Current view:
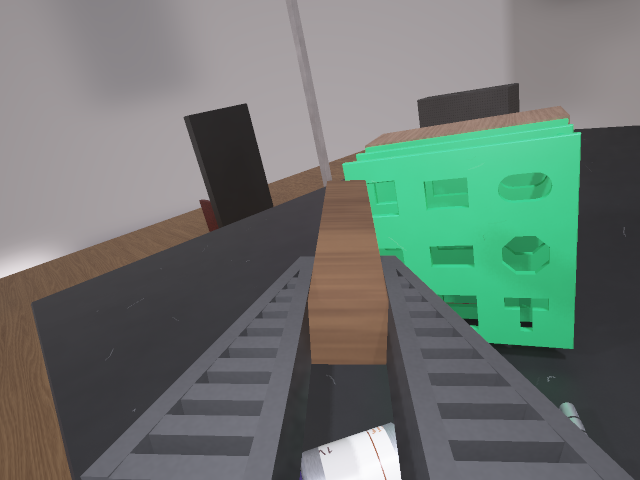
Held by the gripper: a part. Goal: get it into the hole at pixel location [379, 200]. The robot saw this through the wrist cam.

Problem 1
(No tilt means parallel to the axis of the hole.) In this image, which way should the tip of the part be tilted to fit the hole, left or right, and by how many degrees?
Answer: Right, 20 degrees
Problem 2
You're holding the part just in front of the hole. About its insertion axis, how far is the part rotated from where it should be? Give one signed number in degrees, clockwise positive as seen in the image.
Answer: +10°
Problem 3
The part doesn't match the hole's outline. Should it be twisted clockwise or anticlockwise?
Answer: anticlockwise
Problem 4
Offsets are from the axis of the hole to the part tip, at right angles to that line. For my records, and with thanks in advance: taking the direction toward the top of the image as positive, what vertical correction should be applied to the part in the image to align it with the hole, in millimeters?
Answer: -15 mm
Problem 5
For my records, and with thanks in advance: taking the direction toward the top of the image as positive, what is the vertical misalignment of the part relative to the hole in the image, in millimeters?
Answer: +15 mm
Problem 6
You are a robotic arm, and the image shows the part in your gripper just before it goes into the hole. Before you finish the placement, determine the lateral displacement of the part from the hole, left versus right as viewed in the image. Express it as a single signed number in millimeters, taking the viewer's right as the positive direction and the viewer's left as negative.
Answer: -4 mm
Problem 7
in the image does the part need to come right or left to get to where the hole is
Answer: right
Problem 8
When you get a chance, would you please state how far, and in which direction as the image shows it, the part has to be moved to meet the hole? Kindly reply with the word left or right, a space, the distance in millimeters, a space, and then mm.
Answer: right 4 mm
